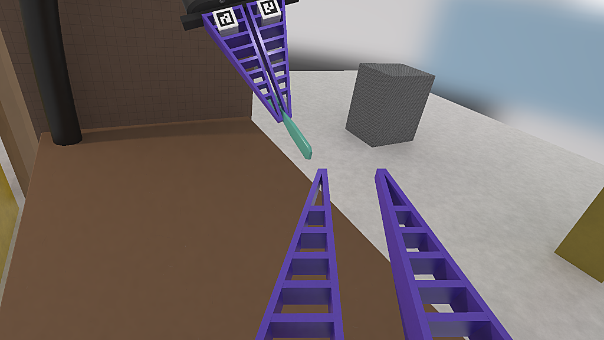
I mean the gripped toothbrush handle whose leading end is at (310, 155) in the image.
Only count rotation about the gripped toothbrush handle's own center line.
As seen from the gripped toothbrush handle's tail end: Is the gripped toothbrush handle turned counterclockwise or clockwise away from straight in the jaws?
counterclockwise

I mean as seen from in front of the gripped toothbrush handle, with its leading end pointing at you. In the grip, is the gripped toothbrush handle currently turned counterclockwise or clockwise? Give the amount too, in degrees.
clockwise, 18.3°
